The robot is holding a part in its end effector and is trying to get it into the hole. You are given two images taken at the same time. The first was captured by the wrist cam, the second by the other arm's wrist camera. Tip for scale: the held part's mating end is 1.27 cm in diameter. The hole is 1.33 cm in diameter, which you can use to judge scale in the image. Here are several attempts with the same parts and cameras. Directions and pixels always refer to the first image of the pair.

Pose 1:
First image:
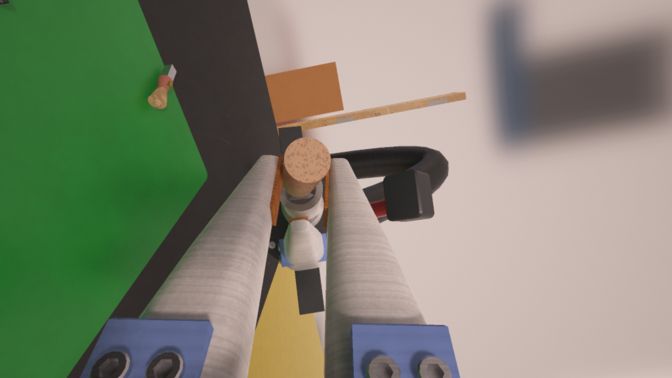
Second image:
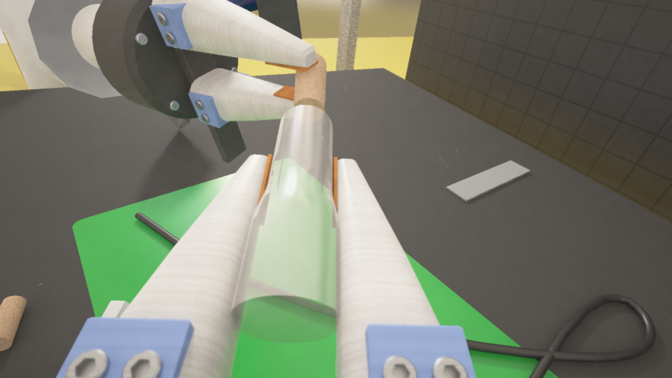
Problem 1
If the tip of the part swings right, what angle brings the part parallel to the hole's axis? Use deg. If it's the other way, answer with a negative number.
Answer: 7

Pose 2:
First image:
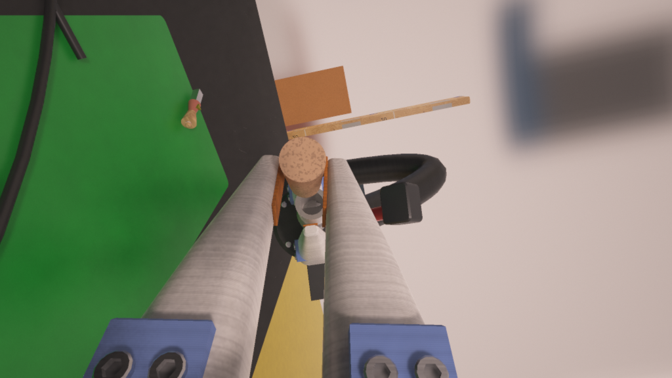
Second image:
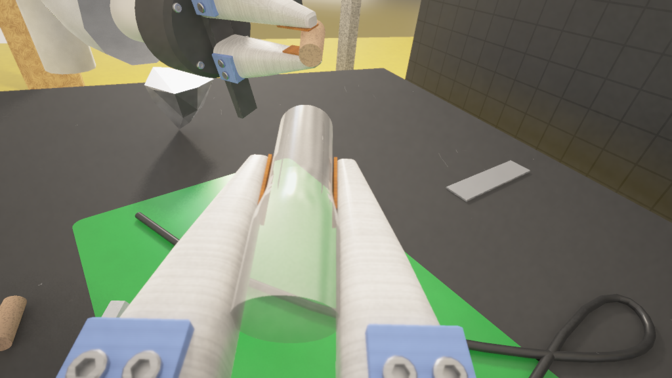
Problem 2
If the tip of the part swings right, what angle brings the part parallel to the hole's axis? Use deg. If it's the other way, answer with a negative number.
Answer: 1

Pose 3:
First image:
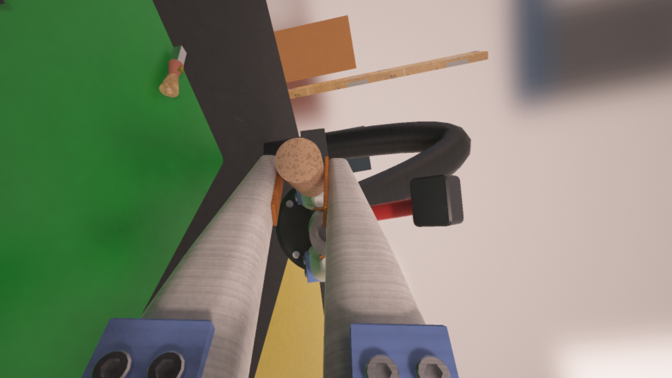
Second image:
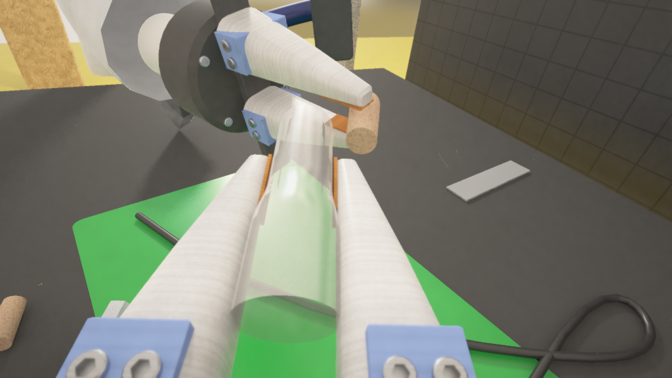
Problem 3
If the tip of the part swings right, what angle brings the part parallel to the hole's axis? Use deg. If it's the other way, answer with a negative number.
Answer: -5

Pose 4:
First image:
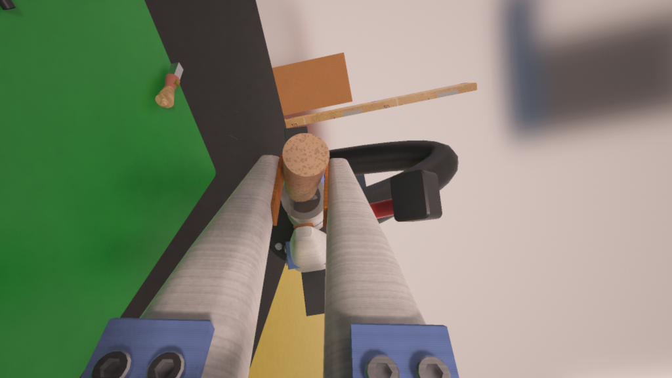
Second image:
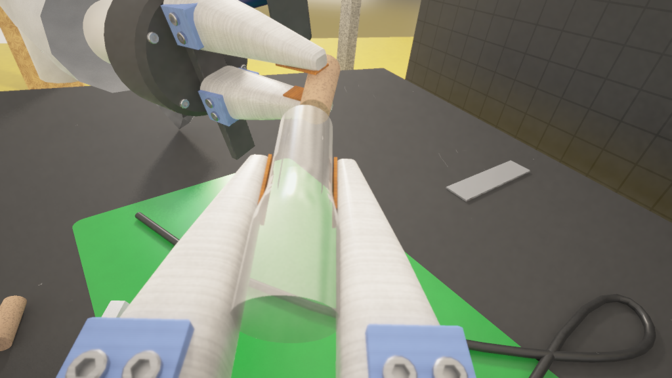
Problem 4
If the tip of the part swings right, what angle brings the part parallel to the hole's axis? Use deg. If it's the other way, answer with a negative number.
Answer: 6

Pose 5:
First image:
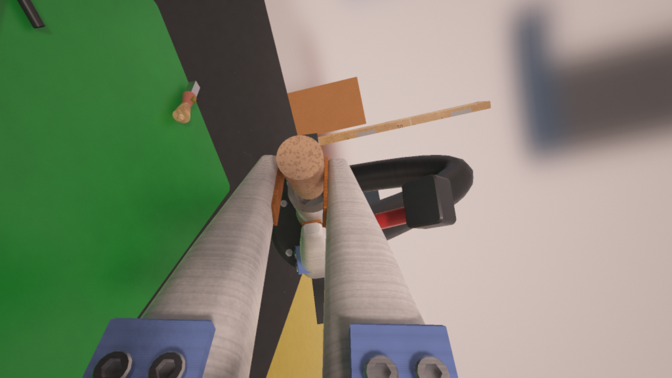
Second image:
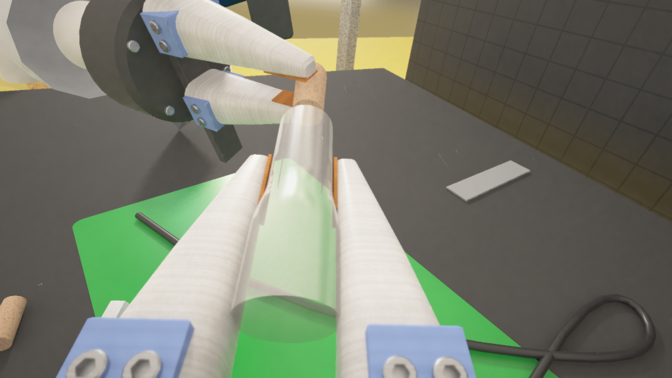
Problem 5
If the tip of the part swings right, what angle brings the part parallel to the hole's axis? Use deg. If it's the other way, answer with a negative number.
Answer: 0
